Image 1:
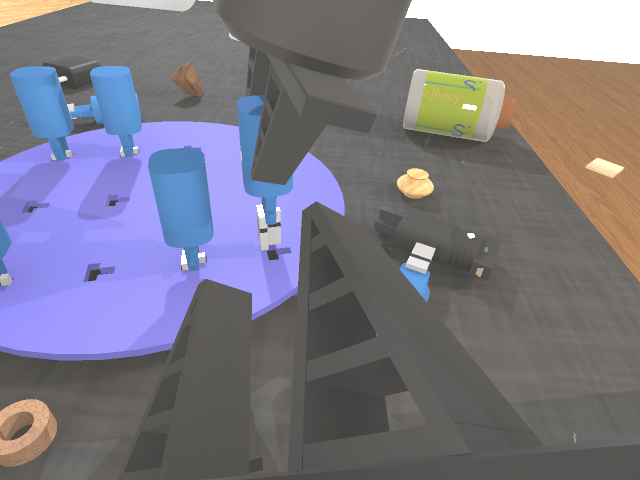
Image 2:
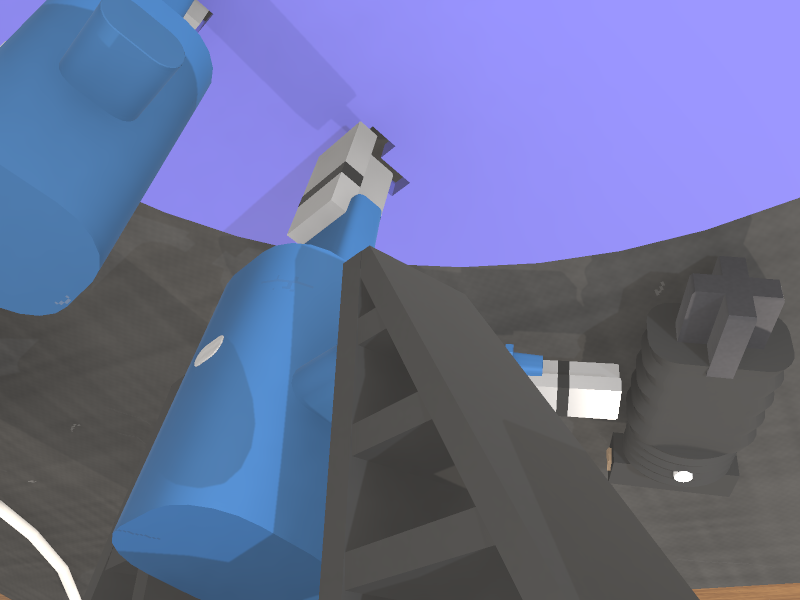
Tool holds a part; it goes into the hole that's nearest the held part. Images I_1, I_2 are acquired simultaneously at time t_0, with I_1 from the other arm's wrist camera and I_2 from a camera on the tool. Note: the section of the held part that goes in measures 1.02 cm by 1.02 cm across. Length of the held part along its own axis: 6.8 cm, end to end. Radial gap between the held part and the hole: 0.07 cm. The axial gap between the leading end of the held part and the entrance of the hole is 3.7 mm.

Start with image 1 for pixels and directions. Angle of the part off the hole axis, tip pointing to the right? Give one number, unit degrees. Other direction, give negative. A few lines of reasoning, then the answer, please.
Tip at [270, 243]
30 mm back along its center line: [268, 190]
If it were straight, that would be at [269, 190]
The difference has a component of 1.0 px to the left
At about 2.29 px/mm, that's 1.0 / 2.29 = 0.4 mm
Its back end leans asin(0.4 / 30) = 1° that way, so its tip points to the right
=> 1

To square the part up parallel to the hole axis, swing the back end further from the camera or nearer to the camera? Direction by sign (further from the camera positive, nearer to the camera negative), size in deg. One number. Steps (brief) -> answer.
If it were straight, the part would be seen about 51° from end-on
It's seen about 51° from end-on
Its back end leans 51 - 51 = 0°
=> 0

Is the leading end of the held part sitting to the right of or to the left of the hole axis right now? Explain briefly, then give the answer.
Tip at [270, 243], hole at [278, 251]
Gap along the axis ≈ 3.7 mm
Pushed straight in, it lands at [270, 248]
Its miss has a component of 8.8 px to the left
Scale that way ≈ 2.05 px/mm
Offset = 8.8 / 2.05 = 4.3 mm
=> left

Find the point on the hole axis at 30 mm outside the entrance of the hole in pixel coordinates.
[278, 199]

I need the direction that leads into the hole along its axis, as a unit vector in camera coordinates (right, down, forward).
[-0.06, 0.79, 0.61]

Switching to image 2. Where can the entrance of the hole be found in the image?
[375, 168]

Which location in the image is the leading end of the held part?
[363, 158]

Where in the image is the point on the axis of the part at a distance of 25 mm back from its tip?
[326, 267]

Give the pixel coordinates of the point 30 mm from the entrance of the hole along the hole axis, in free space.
[336, 299]

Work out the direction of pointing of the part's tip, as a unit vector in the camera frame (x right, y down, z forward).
[0.17, -0.72, 0.68]

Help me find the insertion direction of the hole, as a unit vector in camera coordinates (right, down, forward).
[0.16, -0.72, 0.67]

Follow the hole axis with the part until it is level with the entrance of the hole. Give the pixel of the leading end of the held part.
[368, 144]

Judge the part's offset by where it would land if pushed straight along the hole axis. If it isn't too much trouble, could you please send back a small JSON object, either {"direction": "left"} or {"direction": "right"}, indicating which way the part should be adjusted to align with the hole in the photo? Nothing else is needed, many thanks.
{"direction": "right"}
